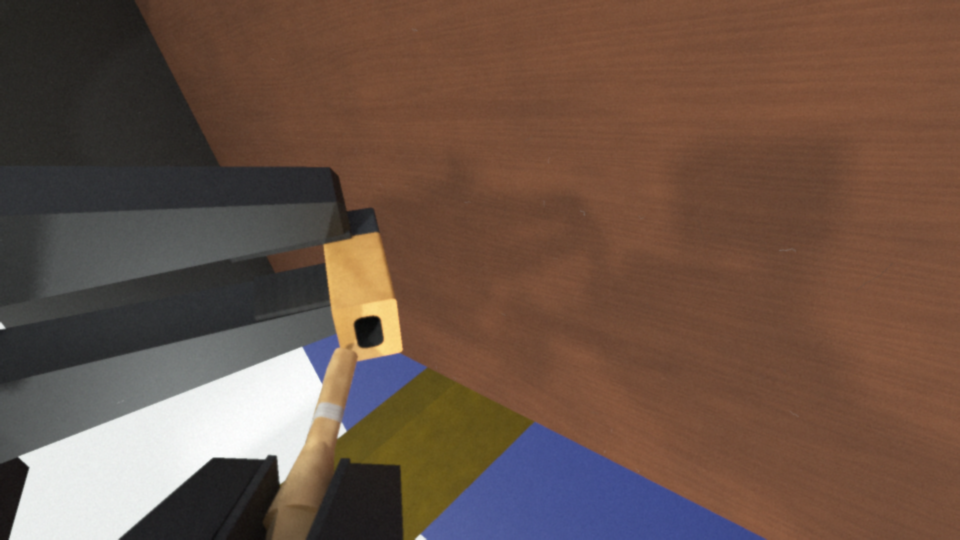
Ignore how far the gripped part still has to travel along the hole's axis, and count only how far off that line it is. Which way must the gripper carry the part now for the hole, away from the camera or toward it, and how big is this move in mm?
Toward the camera, 3.3 mm.
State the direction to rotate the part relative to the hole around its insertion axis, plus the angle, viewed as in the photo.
counterclockwise, 24°
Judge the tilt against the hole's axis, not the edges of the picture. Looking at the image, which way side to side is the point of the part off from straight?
Right
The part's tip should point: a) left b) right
a
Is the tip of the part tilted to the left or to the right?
The tip is tilted to the right.
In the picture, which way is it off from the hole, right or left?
left
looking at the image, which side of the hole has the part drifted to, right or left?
left
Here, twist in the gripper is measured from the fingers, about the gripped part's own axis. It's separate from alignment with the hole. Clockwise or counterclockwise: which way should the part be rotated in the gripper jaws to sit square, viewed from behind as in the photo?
Counterclockwise
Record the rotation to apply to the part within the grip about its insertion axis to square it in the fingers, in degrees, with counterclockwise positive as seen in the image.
+24°
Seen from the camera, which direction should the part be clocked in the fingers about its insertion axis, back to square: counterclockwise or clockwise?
counterclockwise
